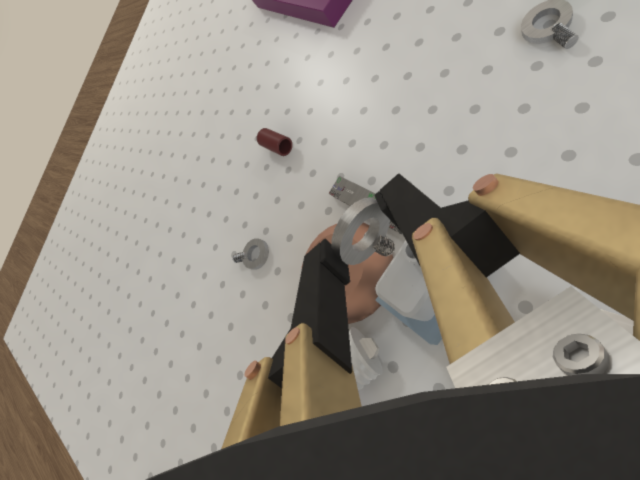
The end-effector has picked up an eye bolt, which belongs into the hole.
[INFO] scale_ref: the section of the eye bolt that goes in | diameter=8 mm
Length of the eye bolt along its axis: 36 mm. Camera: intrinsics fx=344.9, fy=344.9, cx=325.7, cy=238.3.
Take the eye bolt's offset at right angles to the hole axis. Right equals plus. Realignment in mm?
5.1 mm
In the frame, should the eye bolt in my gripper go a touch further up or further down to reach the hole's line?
up
